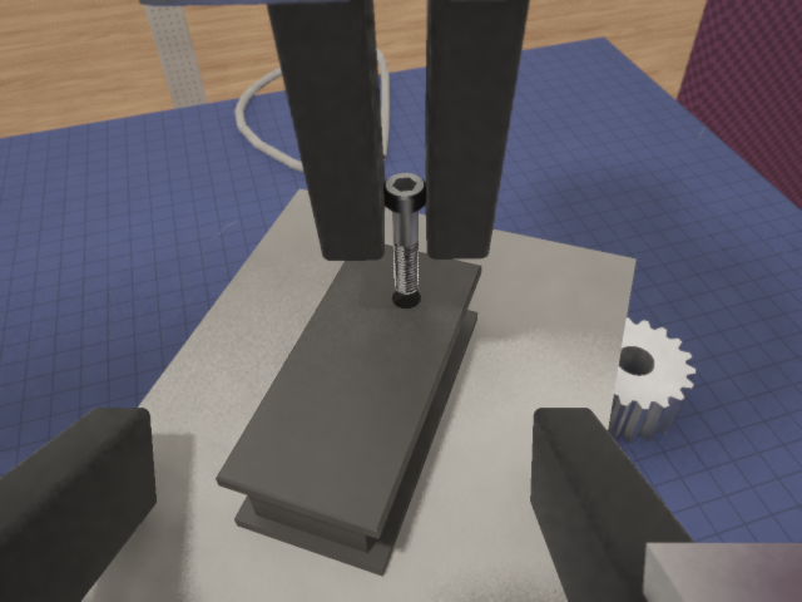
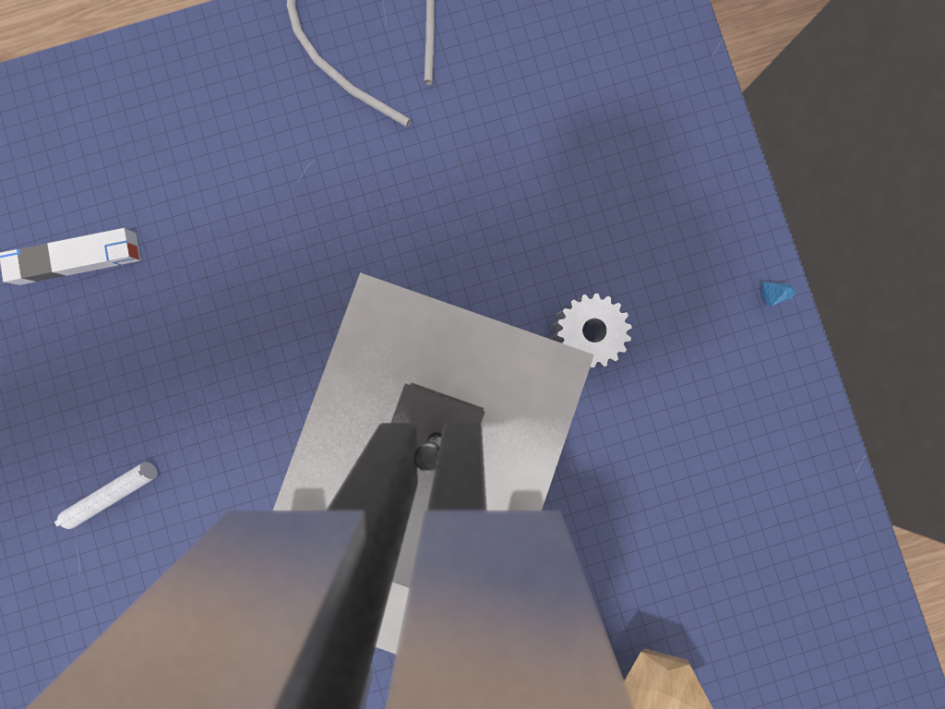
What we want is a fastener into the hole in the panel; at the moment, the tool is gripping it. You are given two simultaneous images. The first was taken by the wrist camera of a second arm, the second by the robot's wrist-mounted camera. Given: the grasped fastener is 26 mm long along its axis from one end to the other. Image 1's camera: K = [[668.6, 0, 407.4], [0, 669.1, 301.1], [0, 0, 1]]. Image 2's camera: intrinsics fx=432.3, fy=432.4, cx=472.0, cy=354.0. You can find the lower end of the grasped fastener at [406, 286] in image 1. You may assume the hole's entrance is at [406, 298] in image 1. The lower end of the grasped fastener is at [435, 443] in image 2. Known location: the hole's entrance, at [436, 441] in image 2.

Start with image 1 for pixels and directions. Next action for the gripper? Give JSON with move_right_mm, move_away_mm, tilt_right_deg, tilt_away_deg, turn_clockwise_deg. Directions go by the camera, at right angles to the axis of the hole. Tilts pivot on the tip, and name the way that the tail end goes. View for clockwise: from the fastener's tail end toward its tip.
{"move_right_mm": -0.1, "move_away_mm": 0.2, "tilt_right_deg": 0, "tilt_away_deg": 0, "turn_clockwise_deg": 0}
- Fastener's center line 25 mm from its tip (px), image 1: [404, 187]
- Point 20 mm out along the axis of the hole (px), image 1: [404, 224]
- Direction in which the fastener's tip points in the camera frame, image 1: [0.01, 0.69, 0.73]
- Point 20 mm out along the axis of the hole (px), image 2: [430, 451]
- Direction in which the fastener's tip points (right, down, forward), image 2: [0.00, 0.05, 1.00]
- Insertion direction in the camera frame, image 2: [0.00, 0.05, 1.00]
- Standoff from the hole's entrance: 0.0036 m
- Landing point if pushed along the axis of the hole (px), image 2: [436, 441]
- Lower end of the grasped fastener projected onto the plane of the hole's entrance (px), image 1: [407, 298]
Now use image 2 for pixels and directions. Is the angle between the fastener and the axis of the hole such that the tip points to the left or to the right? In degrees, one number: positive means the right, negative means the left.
0
